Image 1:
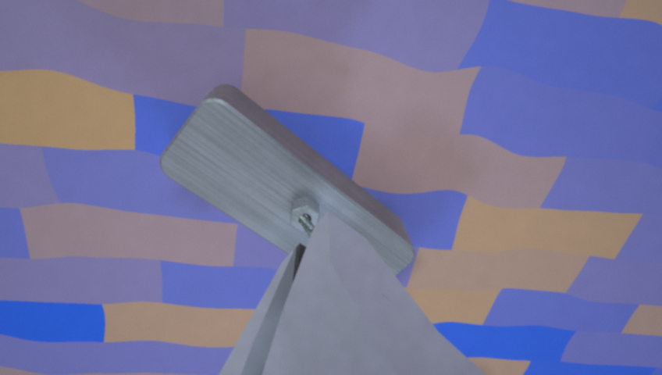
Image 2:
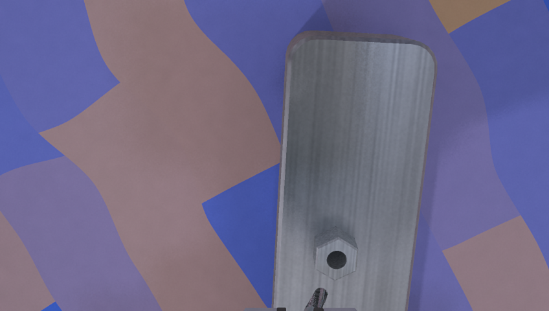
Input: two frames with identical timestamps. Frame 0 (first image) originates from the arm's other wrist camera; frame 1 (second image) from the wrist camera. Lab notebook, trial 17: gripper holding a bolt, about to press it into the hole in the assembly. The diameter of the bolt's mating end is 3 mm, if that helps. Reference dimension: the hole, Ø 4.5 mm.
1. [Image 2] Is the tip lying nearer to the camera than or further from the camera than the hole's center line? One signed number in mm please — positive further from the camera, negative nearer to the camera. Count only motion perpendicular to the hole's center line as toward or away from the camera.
3

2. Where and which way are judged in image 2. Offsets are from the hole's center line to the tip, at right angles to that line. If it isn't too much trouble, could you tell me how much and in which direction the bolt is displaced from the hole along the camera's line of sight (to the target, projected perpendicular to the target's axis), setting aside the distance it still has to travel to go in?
3 mm away from the camera

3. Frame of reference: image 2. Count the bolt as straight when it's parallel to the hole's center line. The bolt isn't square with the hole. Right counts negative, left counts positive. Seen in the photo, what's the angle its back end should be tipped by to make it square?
-11°

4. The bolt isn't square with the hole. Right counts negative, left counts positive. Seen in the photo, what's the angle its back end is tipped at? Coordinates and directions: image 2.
11°

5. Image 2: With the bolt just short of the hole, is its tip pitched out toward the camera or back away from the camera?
Back away from the camera

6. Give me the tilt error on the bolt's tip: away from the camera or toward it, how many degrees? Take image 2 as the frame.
Away from the camera, 15°

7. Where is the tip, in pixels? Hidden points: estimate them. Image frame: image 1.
[302, 218]

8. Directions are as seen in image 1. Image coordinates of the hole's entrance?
[304, 219]

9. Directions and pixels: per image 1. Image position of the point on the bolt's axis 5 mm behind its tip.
[308, 225]

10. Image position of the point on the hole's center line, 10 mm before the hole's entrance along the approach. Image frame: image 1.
[305, 236]

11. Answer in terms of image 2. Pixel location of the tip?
[321, 294]

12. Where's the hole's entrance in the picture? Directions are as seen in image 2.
[336, 259]

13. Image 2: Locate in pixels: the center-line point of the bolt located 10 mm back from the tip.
[313, 308]

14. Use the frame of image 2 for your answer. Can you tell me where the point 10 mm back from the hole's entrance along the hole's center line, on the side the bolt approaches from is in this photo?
[341, 280]

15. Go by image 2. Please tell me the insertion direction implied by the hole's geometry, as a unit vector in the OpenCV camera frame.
[0.00, -0.26, 0.97]

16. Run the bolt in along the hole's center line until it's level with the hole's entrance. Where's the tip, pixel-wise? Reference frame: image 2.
[318, 276]

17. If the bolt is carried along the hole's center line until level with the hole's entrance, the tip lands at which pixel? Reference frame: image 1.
[302, 204]

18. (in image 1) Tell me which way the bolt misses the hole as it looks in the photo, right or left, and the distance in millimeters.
Left, 1 millimeter
